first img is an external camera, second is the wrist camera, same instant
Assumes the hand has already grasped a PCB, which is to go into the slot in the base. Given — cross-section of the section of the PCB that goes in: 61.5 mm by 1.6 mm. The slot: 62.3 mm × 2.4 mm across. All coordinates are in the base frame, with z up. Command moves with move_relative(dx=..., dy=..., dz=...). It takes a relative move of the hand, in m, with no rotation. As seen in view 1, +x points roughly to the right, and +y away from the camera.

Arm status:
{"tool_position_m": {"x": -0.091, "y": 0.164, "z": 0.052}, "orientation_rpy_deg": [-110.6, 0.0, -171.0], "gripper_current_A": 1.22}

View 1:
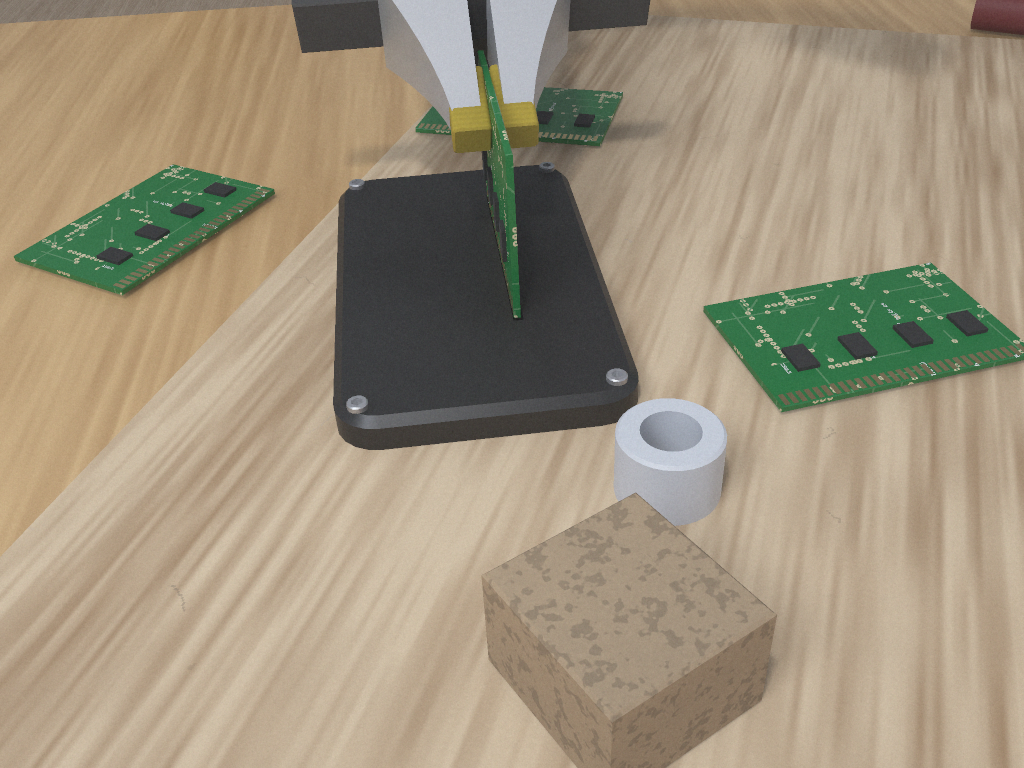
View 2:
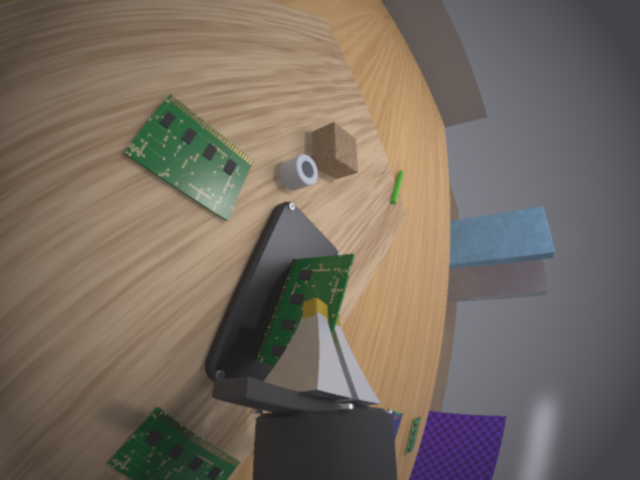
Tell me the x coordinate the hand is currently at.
-0.091
